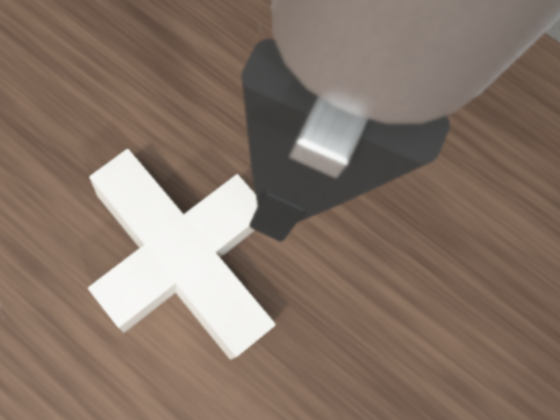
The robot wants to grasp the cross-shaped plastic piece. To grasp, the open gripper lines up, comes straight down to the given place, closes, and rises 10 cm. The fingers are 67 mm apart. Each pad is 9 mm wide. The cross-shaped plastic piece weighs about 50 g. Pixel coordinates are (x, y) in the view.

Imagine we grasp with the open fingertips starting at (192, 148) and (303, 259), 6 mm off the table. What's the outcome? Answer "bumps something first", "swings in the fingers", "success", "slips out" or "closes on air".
success
